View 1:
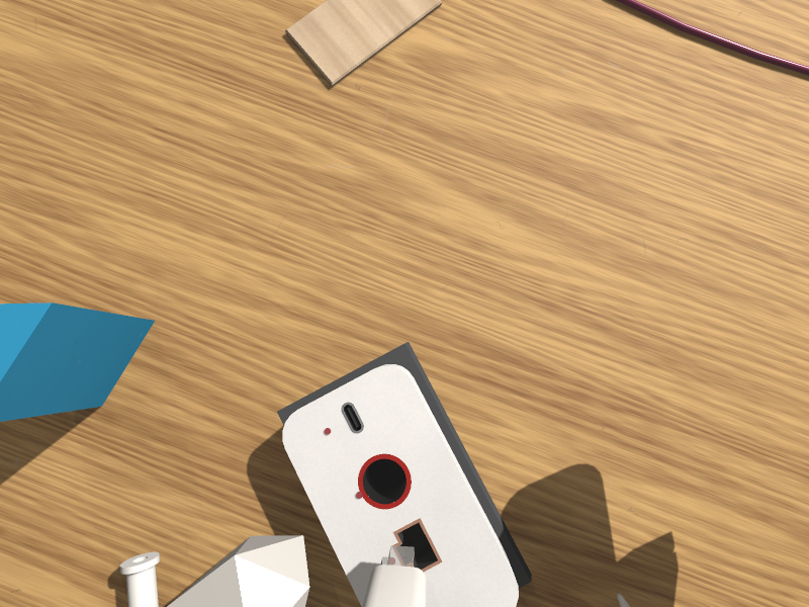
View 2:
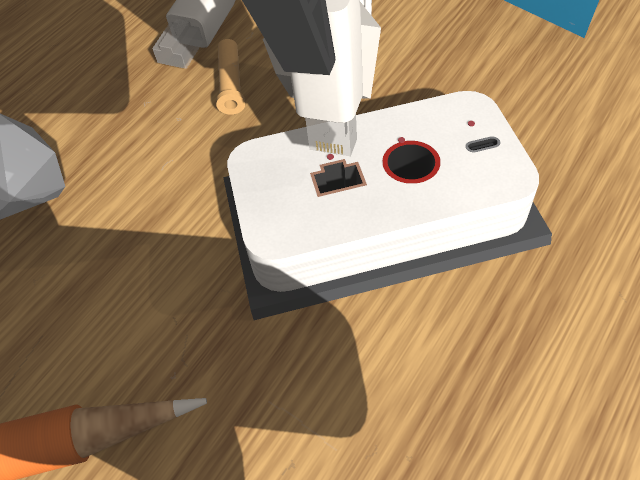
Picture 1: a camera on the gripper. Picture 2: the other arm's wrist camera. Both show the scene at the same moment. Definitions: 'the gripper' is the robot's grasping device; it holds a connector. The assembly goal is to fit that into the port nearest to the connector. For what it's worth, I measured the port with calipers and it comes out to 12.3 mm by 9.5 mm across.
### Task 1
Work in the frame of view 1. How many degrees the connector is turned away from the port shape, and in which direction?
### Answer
30.9° clockwise
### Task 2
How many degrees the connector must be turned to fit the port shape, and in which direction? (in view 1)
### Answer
30.9° counterclockwise
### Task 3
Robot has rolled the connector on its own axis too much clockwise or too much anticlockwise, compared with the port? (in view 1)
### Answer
clockwise
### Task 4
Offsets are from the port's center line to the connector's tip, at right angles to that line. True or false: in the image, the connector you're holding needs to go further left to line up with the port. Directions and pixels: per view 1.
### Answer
False
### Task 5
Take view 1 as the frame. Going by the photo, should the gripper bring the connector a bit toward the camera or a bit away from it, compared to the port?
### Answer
A bit toward the camera, 2.2 mm.
